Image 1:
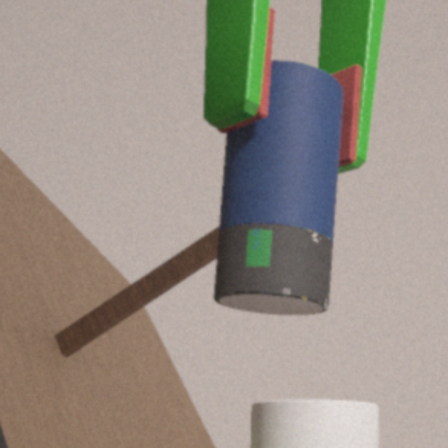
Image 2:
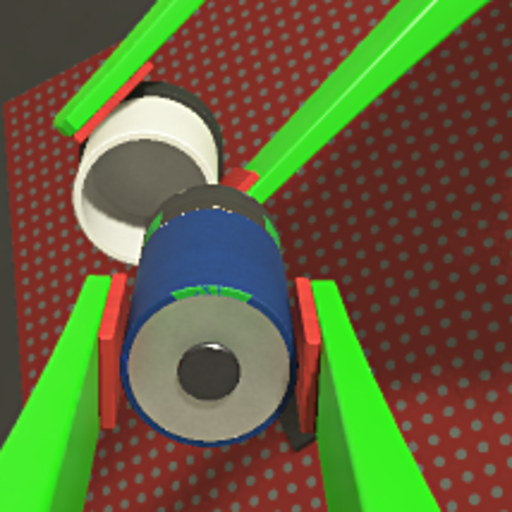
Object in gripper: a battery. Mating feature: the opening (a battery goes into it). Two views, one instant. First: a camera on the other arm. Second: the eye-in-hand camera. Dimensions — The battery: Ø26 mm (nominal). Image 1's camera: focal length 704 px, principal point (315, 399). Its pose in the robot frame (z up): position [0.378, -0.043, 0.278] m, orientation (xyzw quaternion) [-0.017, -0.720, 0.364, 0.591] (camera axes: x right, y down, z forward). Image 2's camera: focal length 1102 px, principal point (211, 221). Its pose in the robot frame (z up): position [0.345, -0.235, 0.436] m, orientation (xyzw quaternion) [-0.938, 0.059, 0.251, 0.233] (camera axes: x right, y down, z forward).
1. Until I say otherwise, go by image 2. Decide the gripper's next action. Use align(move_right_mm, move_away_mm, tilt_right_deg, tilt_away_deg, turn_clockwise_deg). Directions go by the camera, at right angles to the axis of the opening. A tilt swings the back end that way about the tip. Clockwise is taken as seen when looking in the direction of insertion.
align(-13.5, -0.6, 1, 3, 0)
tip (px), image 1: (271, 305)
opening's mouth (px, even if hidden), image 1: (314, 404)
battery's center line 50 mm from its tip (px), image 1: (287, 89)
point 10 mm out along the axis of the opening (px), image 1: (315, 362)
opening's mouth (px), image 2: (145, 200)
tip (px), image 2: (211, 249)
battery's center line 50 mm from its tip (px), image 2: (209, 369)
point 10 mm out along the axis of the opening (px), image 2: (143, 219)
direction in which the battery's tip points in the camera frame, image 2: [0.01, -0.32, 0.95]
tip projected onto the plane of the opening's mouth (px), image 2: (211, 207)
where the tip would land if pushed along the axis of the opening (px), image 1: (269, 401)

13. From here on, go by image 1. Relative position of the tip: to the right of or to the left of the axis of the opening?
left

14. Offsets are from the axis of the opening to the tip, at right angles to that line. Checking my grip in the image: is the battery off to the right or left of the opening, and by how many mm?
Left, 10 mm
